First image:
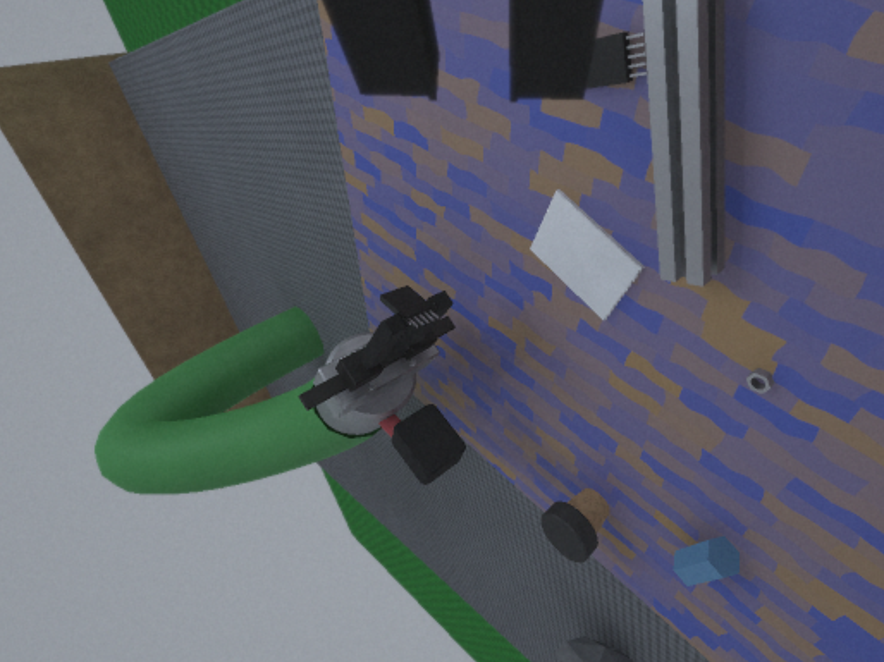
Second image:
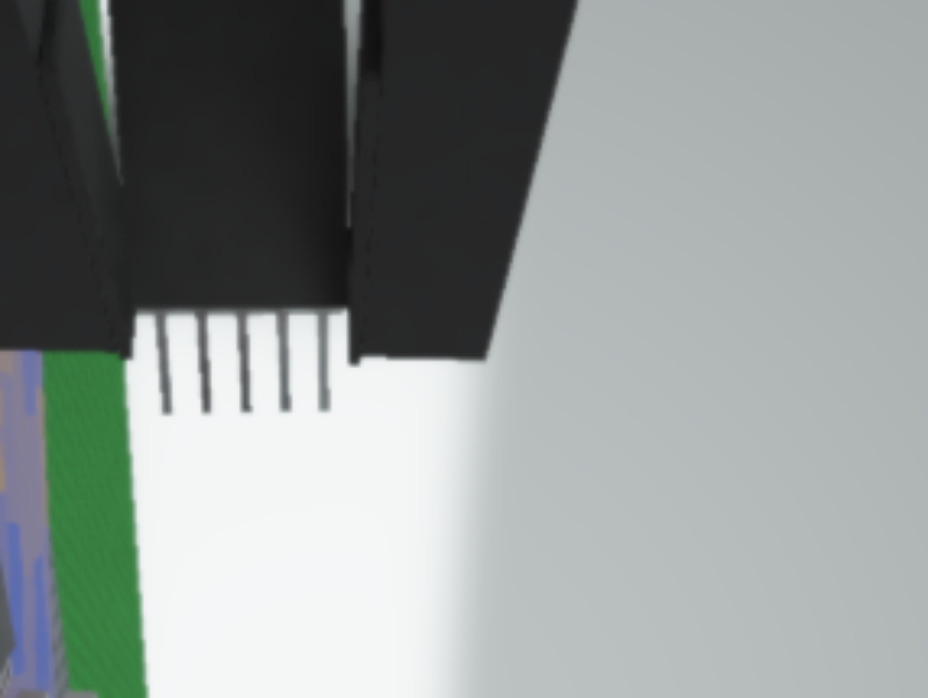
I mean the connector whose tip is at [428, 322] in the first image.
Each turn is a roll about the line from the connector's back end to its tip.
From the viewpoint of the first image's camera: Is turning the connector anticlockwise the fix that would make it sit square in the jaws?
Yes
